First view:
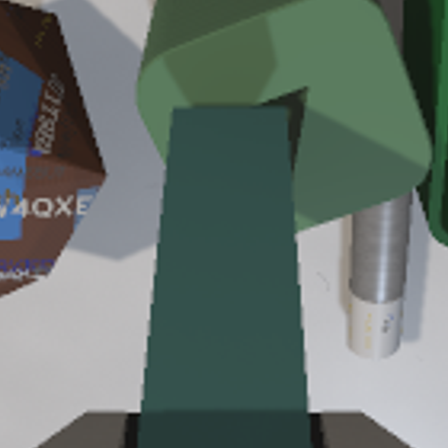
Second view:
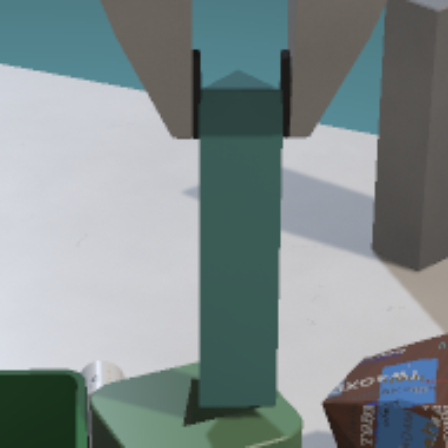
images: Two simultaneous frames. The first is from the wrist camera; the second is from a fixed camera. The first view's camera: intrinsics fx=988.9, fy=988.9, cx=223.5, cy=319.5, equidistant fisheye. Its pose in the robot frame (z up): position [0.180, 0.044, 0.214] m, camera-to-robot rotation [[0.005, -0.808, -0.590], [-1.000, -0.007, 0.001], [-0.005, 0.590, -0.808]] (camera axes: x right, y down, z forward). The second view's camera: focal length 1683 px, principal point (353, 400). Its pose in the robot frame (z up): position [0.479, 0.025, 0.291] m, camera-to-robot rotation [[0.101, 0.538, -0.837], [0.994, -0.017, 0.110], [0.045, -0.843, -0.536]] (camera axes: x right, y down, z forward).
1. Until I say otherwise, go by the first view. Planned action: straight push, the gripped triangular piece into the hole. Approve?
No. Swing the gripped triangular piece's tail end 5 degrees closer to the camera, pivoting on its tip. Roll it 23 degrees counterclockwise, as seen from its tail end. Move the gripped triangular piece 5.7 mm right and 3.4 mm farther from the camera. Then push it straight in.
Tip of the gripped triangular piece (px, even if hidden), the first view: (229, 133)
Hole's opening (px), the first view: (260, 141)
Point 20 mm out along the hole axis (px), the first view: (263, 192)
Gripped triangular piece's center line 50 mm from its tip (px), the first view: (226, 315)
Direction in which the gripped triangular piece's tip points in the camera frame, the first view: [0.01, -0.66, 0.75]
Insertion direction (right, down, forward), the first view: [0.00, -0.59, 0.81]
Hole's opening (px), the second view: (214, 402)
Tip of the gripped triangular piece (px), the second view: (236, 397)
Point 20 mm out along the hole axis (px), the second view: (214, 338)
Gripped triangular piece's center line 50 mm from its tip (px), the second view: (238, 220)
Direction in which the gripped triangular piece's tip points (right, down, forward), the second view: [-0.04, 0.89, 0.46]
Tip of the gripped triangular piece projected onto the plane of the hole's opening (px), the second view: (236, 408)
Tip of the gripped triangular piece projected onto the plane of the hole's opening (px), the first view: (229, 125)
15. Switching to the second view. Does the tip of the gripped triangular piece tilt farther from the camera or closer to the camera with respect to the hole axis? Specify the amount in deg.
Closer, 5 degrees
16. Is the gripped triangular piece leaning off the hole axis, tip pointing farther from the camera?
No
